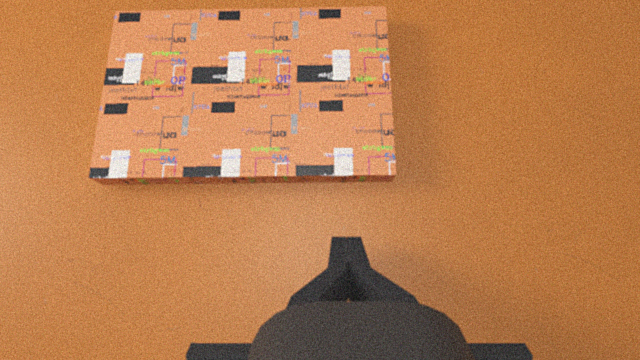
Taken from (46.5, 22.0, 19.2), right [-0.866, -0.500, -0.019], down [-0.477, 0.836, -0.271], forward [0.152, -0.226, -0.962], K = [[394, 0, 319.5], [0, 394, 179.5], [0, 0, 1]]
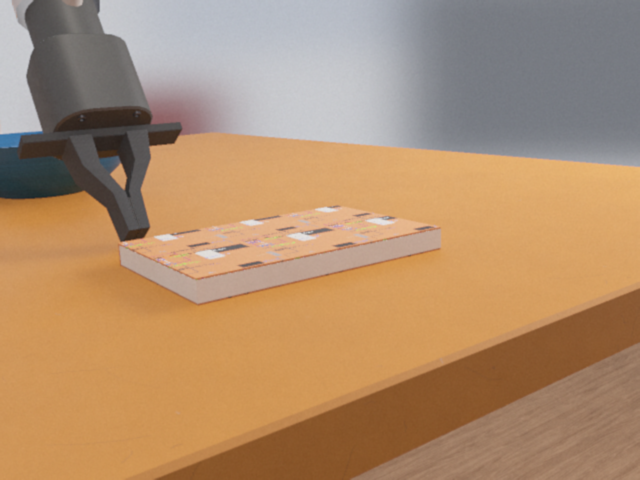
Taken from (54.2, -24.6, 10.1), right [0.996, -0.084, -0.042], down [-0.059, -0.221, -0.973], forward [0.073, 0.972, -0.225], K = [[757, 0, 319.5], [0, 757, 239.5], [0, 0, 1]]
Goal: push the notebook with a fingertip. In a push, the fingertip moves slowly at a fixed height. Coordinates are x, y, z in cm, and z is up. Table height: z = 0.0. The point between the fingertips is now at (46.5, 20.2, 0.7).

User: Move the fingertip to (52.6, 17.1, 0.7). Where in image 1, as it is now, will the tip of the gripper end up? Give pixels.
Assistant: (269, 139)

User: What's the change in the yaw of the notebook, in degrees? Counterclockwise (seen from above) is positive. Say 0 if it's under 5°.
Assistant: 0
